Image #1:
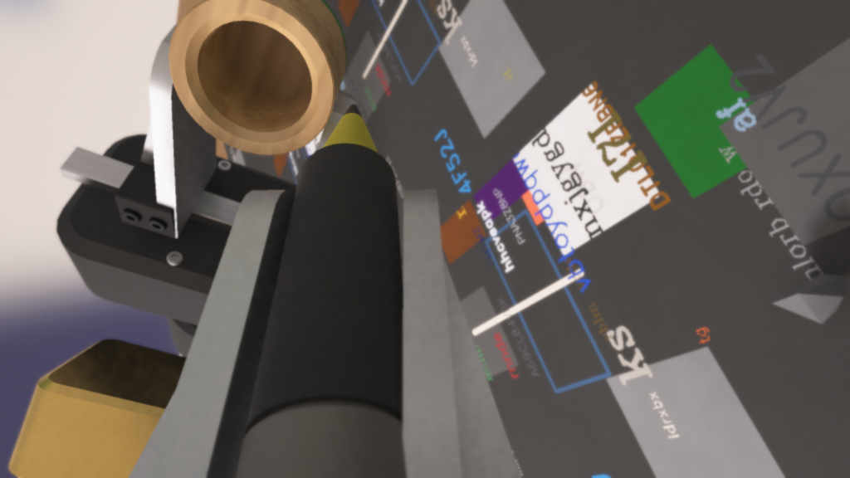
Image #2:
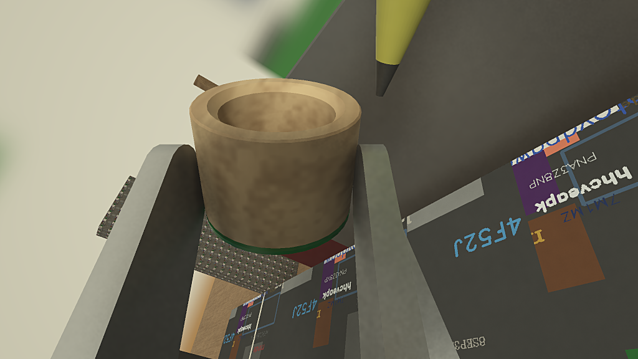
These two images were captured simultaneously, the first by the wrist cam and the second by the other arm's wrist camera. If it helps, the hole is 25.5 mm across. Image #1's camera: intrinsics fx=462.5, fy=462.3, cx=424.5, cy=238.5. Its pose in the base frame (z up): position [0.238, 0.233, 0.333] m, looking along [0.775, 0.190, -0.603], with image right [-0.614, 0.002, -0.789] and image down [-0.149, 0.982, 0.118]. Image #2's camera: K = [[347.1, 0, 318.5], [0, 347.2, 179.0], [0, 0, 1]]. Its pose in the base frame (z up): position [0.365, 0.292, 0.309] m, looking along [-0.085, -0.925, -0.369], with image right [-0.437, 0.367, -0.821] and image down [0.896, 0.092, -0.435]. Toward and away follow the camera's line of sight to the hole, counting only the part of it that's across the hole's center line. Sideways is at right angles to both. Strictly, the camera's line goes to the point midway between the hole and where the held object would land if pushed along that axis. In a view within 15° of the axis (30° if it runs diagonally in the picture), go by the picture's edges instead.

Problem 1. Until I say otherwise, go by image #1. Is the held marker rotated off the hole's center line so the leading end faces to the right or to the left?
left
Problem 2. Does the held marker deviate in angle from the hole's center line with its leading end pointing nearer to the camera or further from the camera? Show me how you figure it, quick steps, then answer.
Leading end at (353, 107)
50 mm back along its center line: (343, 258)
If it were straight, that would be at (322, 237)
The difference has a component of 11.0 px further from the camera
At about 5.41 px/mm, that's 11.0 / 5.41 = 2.0 mm
Its back end leans asin(2.0 / 50) = 2° that way, so its leading end points nearer to the camera
So: nearer
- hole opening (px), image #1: (253, 83)
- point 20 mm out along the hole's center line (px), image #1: (226, 118)
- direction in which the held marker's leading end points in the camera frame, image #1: [-0.08, -0.67, 0.74]
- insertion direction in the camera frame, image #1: [-0.03, -0.60, 0.80]
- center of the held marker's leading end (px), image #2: (379, 95)
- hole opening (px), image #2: (277, 102)
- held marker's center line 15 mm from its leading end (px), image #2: (396, 23)
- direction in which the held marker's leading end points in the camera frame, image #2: [-0.13, 0.80, 0.58]
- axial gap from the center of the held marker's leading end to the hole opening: 1.5 mm
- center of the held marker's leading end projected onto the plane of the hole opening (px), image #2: (378, 101)
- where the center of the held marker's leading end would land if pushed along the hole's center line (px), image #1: (354, 105)
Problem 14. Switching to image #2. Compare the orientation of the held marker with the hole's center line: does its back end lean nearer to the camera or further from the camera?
nearer
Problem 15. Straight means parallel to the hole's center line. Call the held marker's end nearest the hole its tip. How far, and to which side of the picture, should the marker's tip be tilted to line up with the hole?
5° to the right
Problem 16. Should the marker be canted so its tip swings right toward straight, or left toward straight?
Right
